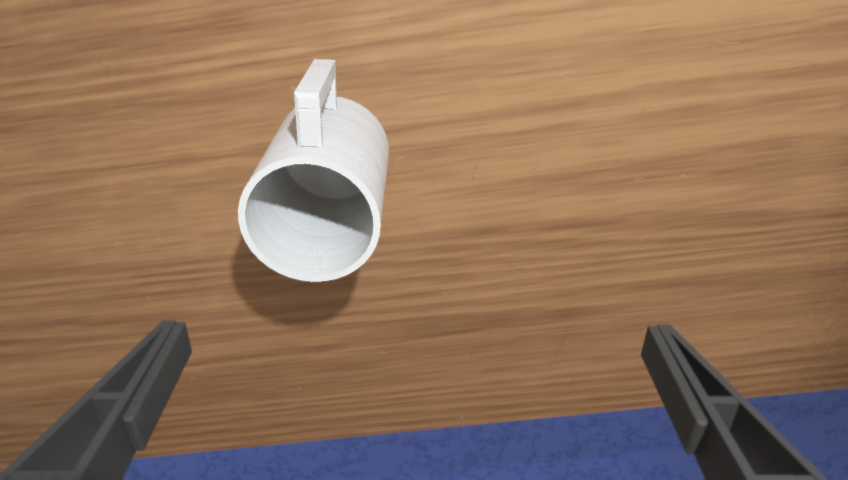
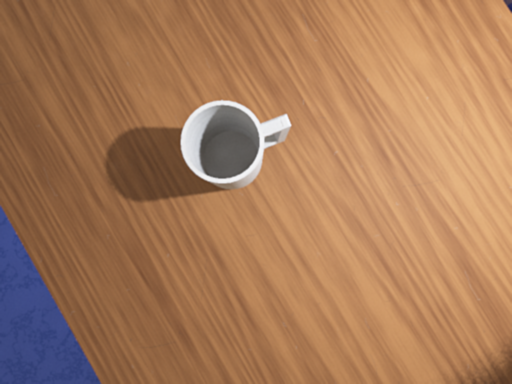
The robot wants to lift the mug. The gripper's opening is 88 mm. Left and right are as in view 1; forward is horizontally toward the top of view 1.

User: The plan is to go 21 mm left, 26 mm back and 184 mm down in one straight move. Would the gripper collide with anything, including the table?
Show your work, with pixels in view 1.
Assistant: Path of the gripper's tip: (417, 337) to (376, 132)
Height above the table: 284 mm to 100 mm
Nothing is in the way.
Answer: No.
